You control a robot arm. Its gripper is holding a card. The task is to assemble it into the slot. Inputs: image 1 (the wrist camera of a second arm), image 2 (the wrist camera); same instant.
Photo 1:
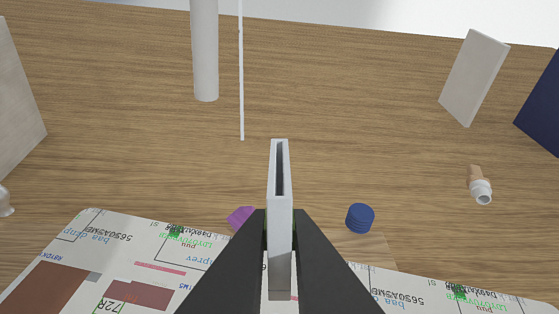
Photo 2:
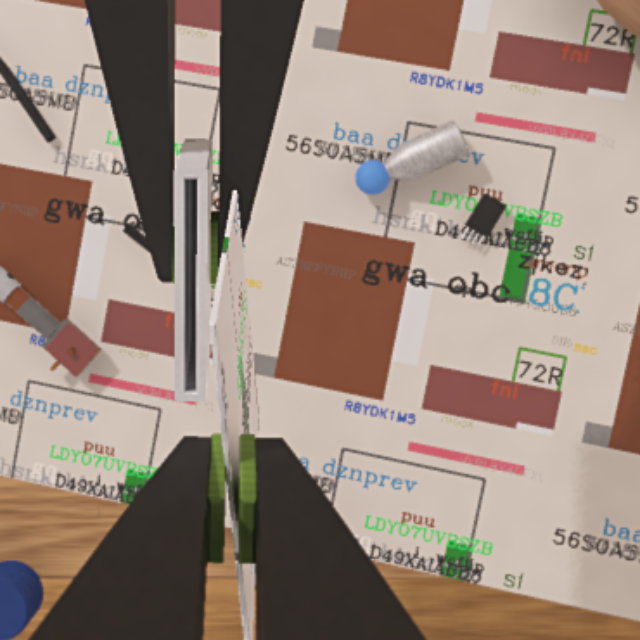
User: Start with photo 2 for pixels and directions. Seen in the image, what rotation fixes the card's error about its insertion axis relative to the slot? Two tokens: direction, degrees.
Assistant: clockwise 6
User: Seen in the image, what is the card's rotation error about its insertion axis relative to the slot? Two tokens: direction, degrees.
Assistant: anticlockwise 6
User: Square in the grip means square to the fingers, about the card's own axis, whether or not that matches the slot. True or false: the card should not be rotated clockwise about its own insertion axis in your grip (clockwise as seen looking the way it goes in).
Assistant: False
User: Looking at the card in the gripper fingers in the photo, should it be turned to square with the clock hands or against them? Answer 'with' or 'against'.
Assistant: with
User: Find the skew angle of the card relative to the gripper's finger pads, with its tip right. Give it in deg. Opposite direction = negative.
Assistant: 2
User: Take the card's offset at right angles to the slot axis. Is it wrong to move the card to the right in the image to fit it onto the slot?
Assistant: Yes
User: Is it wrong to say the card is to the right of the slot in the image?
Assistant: No
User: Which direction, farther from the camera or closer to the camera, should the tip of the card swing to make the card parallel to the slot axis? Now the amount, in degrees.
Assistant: 1° closer
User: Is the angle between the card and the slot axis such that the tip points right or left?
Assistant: Right
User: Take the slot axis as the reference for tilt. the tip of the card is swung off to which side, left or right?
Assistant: right
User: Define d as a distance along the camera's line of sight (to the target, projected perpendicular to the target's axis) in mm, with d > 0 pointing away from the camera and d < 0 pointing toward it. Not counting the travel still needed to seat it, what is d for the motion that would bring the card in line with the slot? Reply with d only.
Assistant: 3.8
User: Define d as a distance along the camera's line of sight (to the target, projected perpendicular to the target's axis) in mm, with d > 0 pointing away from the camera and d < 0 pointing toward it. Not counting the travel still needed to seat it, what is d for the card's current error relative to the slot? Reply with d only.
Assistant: -3.8
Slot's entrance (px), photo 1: x=279, y=162
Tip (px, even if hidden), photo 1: x=241, y=116
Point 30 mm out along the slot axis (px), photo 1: x=279, y=85
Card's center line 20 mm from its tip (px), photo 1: x=241, y=59
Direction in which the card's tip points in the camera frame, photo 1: [-0.03, 0.93, 0.38]
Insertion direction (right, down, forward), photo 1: [0.00, 0.93, 0.36]
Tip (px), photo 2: x=246, y=306
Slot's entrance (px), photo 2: x=190, y=289
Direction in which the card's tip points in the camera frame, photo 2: [0.05, -0.28, 0.96]
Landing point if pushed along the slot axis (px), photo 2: x=246, y=278
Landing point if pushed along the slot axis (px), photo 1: x=244, y=165
